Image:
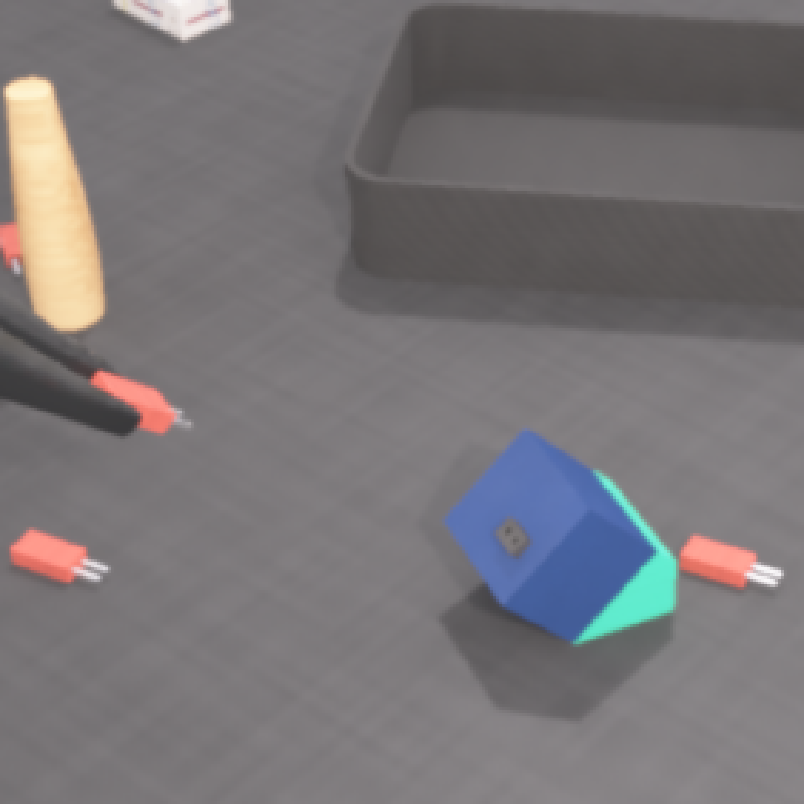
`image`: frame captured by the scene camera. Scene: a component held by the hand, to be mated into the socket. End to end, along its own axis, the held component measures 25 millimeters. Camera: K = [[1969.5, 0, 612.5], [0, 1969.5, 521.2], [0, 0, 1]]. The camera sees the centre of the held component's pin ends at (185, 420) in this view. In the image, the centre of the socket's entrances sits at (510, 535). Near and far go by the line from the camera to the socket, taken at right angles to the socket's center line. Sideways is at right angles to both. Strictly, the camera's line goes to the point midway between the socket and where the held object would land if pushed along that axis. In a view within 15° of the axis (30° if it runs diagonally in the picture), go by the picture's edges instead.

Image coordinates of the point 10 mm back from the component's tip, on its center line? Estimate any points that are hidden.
(152, 409)

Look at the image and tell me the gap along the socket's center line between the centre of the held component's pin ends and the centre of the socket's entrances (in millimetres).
89.5

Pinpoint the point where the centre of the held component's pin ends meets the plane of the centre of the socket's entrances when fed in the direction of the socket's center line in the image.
(473, 574)

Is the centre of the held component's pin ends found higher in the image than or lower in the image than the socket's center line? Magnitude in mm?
12.1 mm lower

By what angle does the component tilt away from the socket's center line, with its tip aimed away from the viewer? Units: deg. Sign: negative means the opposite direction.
16

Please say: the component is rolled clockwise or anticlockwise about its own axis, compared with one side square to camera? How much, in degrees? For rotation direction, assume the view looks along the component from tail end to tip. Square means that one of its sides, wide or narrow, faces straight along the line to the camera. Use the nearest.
Can't tell exactly from this view: probably between 65 degrees clockwise and 16 degrees clockwise. I'd look again from closer, or from another side.

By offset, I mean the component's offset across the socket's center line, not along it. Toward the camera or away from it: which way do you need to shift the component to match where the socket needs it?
Toward

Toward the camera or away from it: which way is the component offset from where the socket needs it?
Away

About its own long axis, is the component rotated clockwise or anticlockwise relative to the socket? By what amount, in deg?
Unclear from this view: probably between 26 degrees clockwise and 23 degrees anticlockwise. A closer look or another angle would help.

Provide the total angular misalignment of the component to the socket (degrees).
17
